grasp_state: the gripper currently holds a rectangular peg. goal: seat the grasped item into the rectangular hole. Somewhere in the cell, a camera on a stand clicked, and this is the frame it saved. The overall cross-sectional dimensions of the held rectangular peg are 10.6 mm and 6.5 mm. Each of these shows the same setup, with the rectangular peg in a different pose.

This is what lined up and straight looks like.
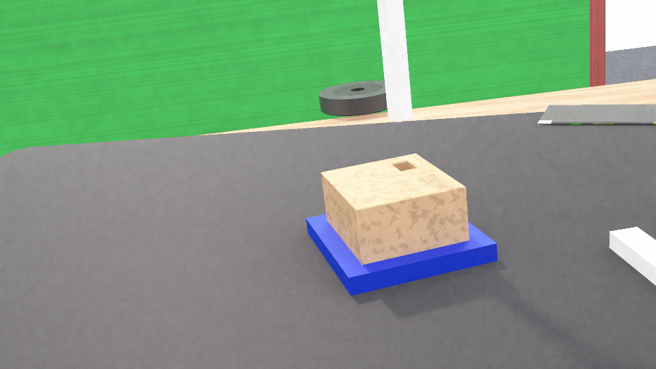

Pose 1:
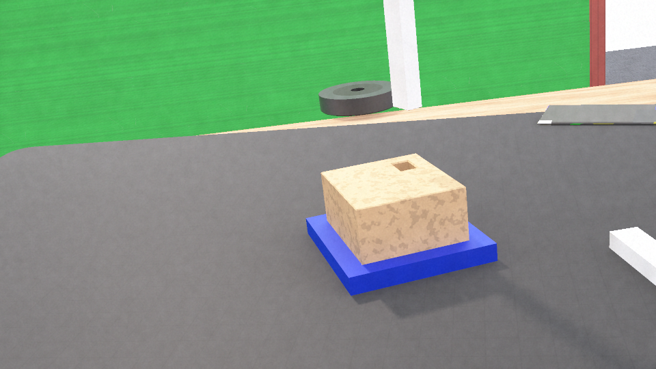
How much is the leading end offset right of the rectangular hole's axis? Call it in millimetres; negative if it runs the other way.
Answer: +3
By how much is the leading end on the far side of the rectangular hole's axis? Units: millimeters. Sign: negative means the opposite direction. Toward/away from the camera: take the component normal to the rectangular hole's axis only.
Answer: +1
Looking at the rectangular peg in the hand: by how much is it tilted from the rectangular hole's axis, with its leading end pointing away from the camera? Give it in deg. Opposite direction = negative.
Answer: 0
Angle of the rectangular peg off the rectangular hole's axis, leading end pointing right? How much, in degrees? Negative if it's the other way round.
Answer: 0
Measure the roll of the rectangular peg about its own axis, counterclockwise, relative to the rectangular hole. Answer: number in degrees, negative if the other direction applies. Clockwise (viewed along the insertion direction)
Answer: +14
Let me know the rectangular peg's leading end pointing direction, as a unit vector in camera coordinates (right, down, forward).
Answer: [0.12, 0.94, 0.33]
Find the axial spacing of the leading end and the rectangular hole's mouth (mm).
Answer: 24

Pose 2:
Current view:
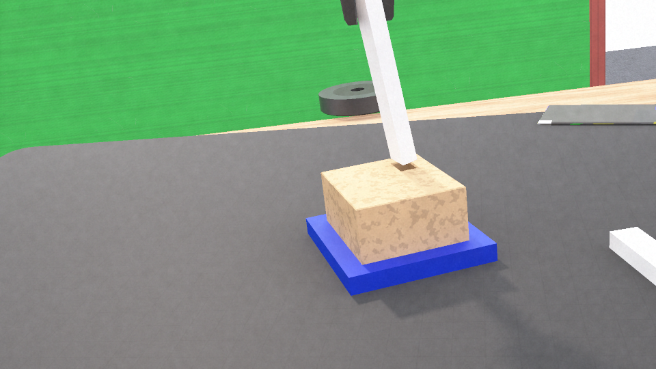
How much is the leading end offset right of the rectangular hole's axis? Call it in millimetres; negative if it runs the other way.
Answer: 0
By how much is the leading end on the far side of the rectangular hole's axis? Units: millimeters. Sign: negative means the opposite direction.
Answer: 0
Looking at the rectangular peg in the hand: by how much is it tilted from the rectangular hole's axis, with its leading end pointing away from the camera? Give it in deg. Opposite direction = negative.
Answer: +5
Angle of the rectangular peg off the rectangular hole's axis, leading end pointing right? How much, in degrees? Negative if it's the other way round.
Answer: +7
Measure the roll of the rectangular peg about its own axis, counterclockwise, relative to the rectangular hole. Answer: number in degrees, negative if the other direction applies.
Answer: +7
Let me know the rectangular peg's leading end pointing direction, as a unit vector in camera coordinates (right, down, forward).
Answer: [0.25, 0.89, 0.39]
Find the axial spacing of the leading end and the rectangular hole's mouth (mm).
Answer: 3

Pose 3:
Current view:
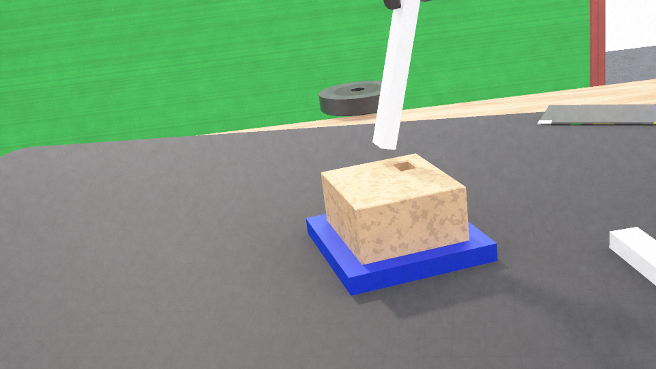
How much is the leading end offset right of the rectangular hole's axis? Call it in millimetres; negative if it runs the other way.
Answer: -8
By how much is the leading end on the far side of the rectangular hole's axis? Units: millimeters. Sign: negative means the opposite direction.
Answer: +8
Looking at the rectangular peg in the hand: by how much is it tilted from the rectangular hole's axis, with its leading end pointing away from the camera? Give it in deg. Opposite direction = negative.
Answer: -5
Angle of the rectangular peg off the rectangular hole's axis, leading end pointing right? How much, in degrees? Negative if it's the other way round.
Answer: -14
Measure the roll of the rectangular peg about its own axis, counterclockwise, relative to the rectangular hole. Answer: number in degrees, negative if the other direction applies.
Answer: 0
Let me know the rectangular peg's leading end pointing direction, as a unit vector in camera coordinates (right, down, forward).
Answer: [-0.14, 0.96, 0.25]
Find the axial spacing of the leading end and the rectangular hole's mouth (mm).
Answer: 6

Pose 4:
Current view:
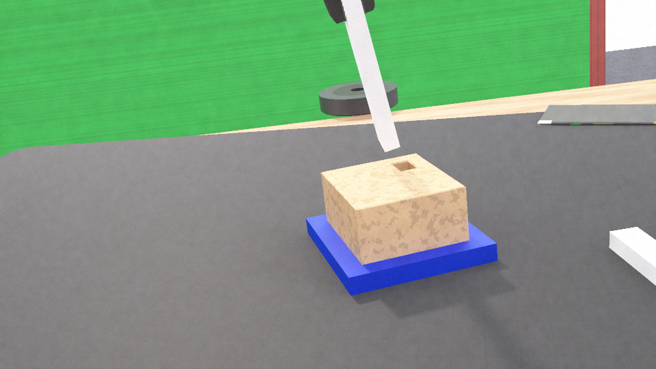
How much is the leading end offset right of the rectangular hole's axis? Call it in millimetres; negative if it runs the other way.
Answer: -5
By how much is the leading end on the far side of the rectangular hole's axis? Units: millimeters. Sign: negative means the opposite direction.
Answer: +2
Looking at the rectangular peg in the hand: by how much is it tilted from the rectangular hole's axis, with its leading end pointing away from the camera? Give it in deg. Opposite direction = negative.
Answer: +17
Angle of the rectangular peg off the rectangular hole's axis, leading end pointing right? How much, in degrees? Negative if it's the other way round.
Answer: +8
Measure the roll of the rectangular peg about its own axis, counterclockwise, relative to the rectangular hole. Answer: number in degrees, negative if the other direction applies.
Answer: -7
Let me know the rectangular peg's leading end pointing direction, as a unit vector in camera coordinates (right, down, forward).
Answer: [0.27, 0.78, 0.56]
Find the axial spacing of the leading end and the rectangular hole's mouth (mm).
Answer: 9

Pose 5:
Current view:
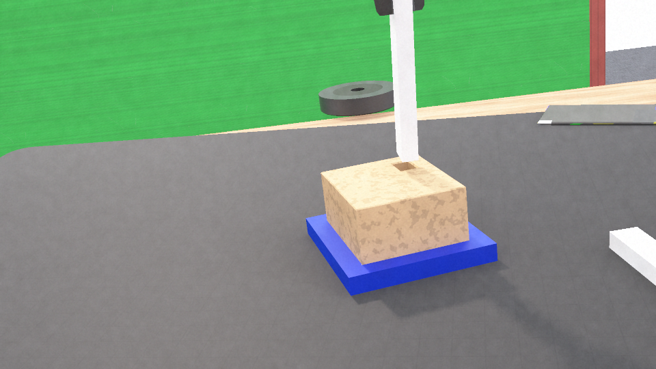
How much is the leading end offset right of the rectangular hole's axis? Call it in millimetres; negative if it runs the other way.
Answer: +1
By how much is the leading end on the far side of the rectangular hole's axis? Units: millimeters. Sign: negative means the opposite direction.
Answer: -4
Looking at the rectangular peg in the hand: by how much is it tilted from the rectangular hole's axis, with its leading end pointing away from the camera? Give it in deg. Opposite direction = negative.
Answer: +6
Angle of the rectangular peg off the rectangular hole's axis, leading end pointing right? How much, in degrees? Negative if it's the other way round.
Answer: -2
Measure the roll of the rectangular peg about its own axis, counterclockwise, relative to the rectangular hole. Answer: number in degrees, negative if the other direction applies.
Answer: -9
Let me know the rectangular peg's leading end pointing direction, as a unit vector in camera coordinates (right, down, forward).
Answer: [0.09, 0.90, 0.43]
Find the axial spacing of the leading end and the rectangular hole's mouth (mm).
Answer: 5

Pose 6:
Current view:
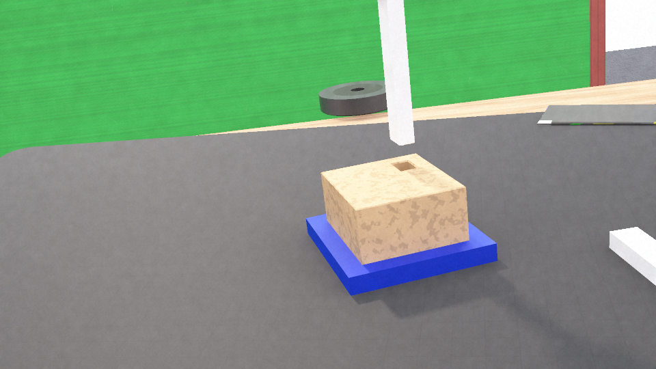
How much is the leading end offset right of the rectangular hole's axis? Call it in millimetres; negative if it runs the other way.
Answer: 0
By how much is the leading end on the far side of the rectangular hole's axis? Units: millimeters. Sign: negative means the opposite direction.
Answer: 0
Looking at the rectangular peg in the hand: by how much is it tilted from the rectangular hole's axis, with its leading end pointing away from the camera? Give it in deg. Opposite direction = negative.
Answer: 0
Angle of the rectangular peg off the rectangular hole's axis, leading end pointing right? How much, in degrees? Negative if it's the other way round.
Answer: 0
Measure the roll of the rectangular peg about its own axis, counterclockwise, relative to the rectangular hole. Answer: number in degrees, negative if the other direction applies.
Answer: 0
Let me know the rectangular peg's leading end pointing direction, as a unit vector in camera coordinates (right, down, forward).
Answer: [0.11, 0.94, 0.33]
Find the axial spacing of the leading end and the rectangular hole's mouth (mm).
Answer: 10

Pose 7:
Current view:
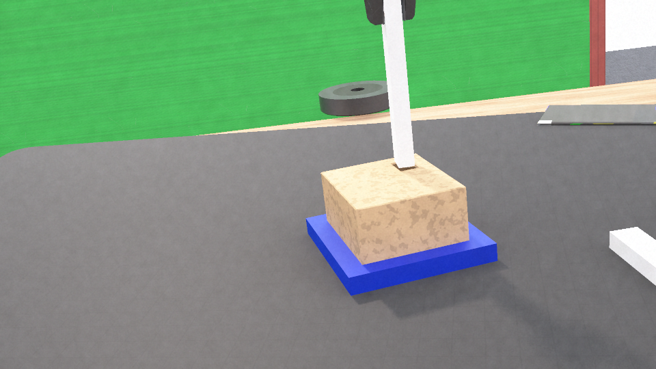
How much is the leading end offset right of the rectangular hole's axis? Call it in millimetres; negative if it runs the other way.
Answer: 0
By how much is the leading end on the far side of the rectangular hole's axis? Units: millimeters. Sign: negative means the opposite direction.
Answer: 0
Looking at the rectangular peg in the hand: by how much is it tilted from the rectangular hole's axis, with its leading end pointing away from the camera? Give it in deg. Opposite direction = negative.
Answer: 0
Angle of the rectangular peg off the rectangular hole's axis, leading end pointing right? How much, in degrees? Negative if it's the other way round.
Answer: 0
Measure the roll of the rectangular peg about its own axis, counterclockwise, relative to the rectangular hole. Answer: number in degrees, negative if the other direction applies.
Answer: -11
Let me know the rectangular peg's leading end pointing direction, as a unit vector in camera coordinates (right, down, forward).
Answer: [0.12, 0.94, 0.33]
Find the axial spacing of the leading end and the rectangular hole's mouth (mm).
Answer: 1
